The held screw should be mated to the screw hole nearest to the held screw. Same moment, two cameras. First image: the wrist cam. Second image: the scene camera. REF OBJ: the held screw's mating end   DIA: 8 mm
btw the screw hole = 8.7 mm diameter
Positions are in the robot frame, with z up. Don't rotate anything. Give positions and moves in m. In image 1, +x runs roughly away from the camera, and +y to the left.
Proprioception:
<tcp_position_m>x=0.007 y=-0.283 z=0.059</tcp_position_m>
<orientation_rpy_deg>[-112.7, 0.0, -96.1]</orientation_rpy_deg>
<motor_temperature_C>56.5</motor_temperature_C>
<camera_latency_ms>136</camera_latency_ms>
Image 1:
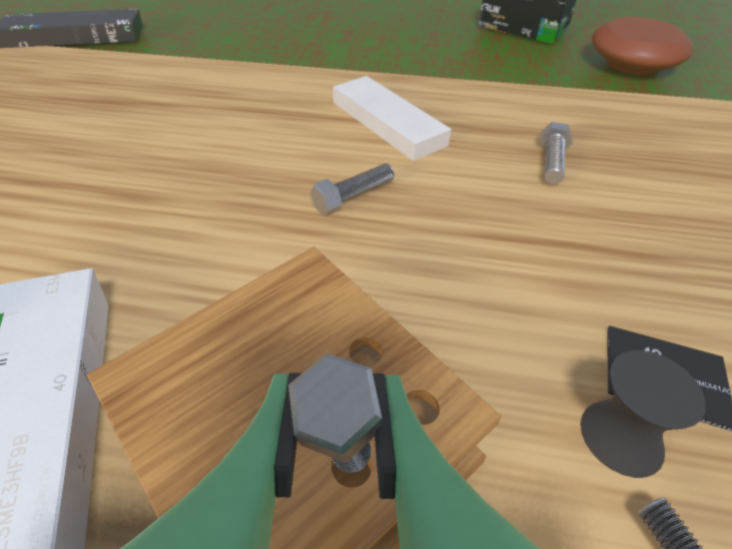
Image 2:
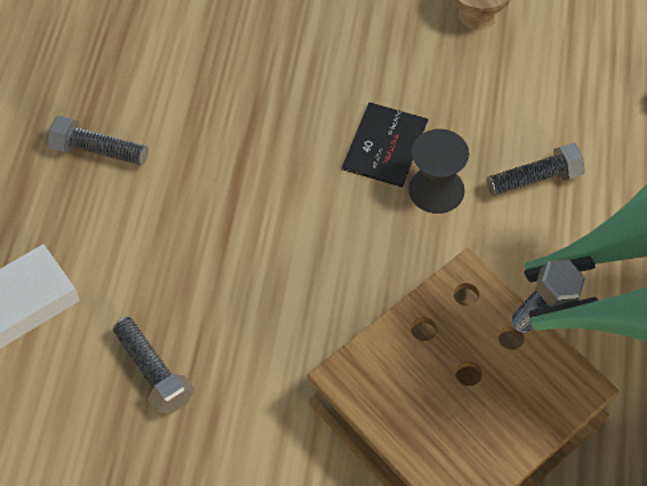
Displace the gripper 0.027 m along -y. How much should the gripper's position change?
x=0.000 y=-0.027 z=0.000
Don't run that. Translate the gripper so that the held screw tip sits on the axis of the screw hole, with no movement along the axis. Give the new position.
x=0.009 y=-0.283 z=0.059
